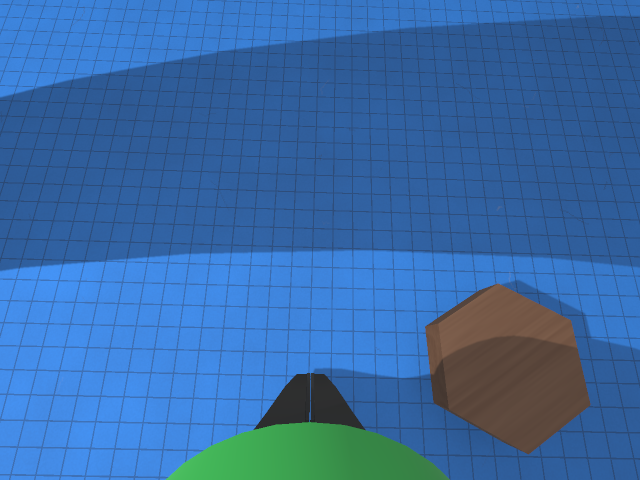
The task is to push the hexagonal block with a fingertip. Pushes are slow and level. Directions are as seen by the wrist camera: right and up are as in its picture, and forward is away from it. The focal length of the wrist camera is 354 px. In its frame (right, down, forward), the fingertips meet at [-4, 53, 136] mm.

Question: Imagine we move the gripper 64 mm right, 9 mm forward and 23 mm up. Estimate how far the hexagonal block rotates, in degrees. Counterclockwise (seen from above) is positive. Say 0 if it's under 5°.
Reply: -25
